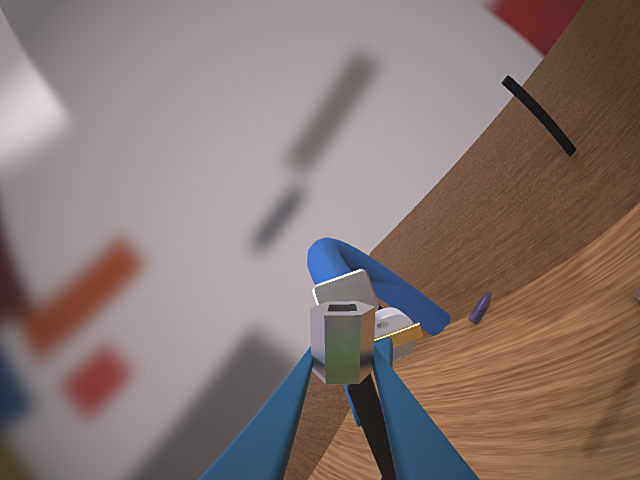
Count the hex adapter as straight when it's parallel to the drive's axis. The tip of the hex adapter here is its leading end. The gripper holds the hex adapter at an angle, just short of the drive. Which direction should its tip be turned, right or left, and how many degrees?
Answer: Right, 18 degrees
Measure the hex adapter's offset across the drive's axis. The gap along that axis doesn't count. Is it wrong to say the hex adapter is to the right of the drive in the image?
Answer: Yes
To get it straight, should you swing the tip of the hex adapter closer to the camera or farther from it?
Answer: closer
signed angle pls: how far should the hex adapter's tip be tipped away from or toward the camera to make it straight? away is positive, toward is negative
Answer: -3°
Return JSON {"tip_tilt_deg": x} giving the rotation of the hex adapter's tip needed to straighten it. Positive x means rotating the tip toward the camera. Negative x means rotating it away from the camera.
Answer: {"tip_tilt_deg": 3}
